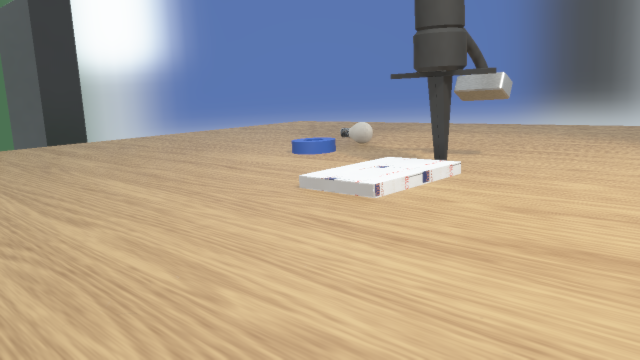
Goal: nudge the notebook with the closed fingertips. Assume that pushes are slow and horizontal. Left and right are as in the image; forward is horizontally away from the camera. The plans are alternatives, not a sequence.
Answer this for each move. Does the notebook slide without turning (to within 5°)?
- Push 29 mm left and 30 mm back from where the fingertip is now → Yes
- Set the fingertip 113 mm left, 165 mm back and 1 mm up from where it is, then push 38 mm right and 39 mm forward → No
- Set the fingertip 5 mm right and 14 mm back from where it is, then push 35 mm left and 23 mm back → Yes
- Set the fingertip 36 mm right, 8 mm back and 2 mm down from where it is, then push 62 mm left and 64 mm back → No
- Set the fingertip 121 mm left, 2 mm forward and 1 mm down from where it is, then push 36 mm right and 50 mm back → Yes
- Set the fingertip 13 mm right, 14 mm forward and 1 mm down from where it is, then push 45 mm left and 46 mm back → Yes
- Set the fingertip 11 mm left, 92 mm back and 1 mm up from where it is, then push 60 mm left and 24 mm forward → Yes
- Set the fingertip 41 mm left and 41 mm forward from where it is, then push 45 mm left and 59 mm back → No
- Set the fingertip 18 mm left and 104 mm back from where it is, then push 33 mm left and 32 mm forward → No
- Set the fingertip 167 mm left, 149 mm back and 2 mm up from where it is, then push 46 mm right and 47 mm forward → Yes
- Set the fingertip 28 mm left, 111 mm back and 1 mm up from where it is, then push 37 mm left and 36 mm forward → Yes
